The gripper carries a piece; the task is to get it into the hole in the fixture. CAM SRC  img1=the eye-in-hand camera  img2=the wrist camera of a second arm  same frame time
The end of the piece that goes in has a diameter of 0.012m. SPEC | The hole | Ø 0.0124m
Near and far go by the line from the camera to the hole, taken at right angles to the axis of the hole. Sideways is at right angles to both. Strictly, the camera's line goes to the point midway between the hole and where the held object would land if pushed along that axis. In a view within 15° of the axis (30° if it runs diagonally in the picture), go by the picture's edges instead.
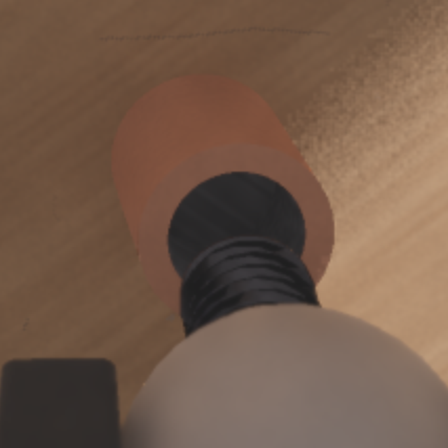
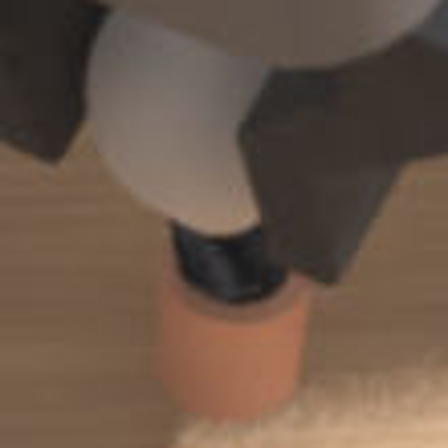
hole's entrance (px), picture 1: (236, 237)
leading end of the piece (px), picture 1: (245, 292)
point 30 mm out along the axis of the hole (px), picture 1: (323, 417)
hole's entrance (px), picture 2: (237, 263)
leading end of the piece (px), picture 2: (225, 259)
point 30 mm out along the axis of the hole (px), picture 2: (255, 76)
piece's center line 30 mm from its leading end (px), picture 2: (213, 74)
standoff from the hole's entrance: 4.1 mm
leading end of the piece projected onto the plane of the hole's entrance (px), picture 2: (223, 282)
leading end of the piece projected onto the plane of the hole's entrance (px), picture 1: (236, 271)

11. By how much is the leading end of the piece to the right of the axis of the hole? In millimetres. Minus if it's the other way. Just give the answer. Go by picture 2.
-1.5

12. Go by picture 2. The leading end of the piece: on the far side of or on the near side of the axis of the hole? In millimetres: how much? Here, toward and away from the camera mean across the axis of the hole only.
near side, 2.9 mm

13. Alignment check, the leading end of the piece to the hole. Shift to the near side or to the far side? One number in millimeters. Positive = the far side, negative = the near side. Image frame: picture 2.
2.9

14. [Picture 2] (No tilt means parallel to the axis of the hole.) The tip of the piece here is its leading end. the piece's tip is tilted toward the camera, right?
no

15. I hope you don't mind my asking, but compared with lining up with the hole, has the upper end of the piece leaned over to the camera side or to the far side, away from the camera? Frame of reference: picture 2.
Camera side

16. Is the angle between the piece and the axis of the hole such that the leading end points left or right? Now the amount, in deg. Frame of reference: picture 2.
right, 6°

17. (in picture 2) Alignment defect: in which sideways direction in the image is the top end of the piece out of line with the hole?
Left

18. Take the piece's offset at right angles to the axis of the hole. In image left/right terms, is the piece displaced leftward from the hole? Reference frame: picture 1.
Yes

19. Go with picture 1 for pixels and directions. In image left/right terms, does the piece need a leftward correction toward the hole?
No
